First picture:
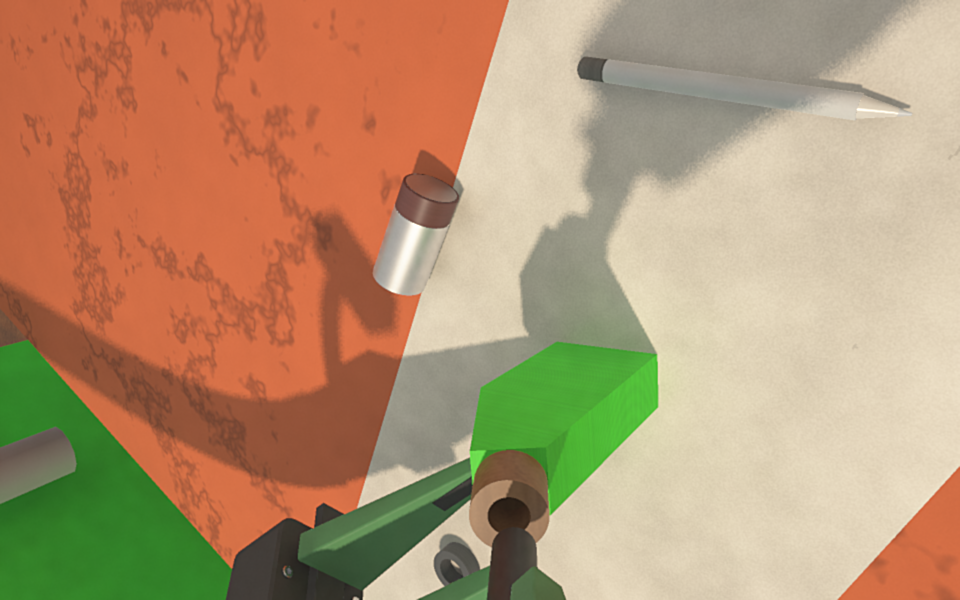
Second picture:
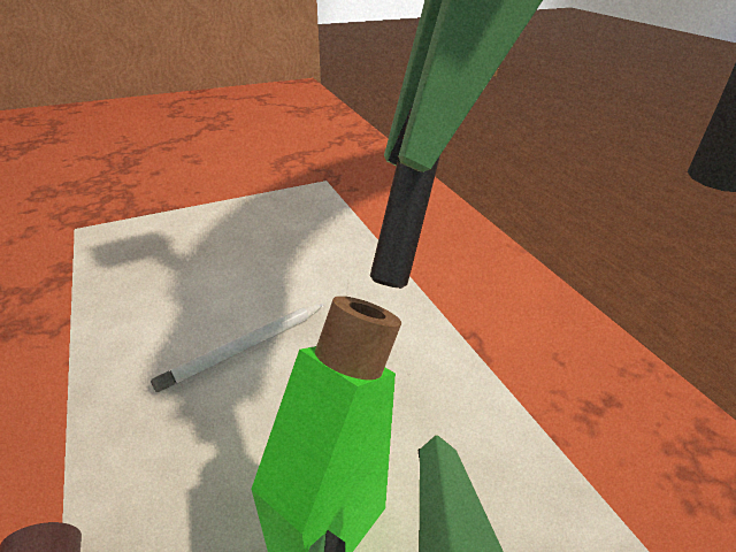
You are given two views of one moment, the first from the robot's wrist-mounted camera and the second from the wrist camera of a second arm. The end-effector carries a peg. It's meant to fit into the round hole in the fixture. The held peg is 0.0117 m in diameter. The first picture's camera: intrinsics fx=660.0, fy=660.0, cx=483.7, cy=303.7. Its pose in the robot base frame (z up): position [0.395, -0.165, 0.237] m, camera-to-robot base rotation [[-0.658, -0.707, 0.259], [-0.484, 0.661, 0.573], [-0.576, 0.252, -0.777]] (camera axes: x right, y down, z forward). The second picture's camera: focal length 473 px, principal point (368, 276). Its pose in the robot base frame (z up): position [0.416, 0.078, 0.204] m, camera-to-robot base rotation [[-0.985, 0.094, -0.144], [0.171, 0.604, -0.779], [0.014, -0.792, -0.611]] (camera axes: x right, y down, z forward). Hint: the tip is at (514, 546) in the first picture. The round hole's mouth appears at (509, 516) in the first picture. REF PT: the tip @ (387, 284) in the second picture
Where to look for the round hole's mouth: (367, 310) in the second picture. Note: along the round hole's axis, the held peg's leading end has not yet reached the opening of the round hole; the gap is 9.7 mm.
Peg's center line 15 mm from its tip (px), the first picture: (513, 577)
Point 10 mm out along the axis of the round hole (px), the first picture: (508, 538)
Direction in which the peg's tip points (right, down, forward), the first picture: [0.06, -0.12, 0.99]
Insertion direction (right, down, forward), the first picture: [0.06, -0.25, 0.97]
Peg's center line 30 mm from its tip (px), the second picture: (412, 185)
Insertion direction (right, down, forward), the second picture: [-0.33, 0.92, 0.19]
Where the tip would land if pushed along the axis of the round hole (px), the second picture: (376, 313)
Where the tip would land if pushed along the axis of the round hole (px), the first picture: (514, 524)
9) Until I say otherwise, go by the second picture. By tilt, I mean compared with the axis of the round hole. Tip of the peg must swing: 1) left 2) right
1
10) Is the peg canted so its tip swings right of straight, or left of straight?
Right
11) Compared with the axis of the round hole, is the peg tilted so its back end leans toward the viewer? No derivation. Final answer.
No
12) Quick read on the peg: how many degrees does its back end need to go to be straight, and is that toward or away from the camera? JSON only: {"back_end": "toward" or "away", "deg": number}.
{"back_end": "toward", "deg": 4}
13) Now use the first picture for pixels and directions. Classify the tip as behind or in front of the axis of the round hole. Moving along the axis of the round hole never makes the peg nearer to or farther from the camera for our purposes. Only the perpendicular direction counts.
Behind
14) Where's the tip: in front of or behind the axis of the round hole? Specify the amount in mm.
Behind, 2 mm
